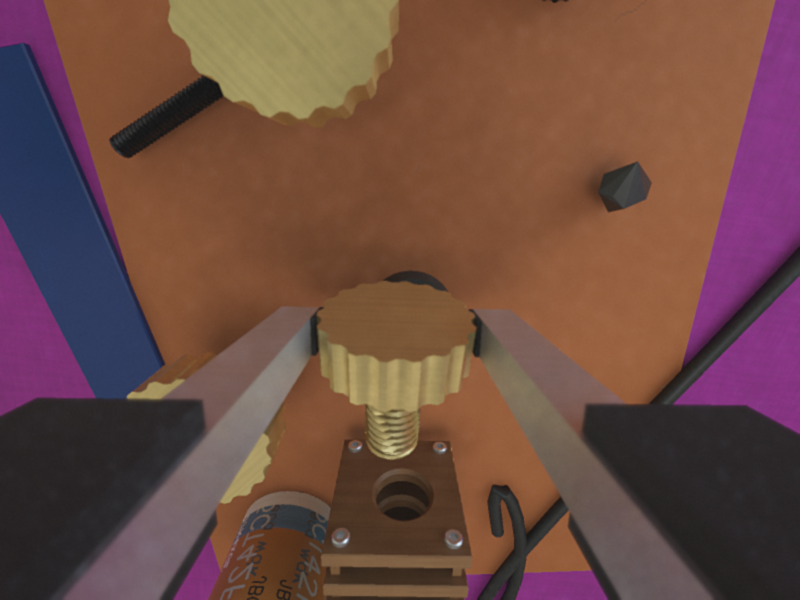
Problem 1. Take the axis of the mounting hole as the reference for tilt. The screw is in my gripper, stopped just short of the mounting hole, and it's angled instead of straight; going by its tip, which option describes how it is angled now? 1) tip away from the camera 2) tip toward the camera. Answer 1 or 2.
1

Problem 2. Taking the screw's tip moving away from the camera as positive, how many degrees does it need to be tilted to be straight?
-8°

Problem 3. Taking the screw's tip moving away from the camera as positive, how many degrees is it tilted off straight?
8°

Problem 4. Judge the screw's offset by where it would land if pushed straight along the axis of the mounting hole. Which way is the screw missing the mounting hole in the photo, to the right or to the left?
It's missing it to the left.

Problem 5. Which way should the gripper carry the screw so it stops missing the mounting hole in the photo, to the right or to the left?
It should carry it to the right.

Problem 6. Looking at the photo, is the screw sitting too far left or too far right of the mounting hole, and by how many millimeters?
Too far left, 4.9 mm

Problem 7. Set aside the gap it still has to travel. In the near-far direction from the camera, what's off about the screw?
It's too far from the camera.

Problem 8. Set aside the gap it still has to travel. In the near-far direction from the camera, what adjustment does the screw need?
Move it nearer the camera.

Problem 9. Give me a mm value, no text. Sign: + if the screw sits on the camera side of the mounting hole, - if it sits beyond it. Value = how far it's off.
-3.7
